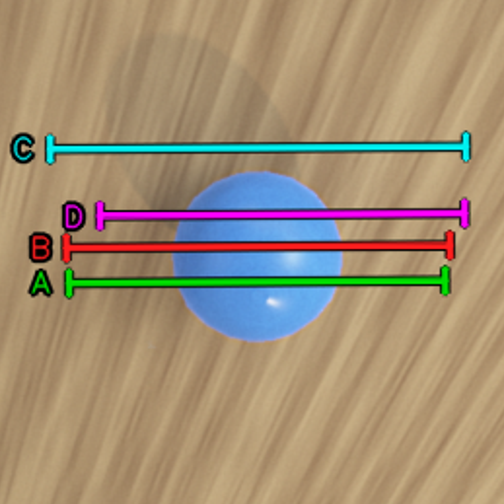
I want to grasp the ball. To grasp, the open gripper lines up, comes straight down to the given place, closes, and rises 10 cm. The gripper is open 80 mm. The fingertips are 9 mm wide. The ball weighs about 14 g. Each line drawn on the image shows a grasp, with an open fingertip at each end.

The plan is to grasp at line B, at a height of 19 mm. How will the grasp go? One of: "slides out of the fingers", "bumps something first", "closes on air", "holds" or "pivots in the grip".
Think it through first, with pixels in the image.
Open fingertips: [66, 248] and [450, 245]
Way in: clear.
The fingers overlap it by 17 mm from their tips.
Width at the pads: 34 mm
Once gripped, the pads press on it about 10° from head-on.
Weight: about 14 g
Center of mass: [256, 257], 3 mm horizontally from the middle of where it's gripped
The pads can hold that.
Answer: holds
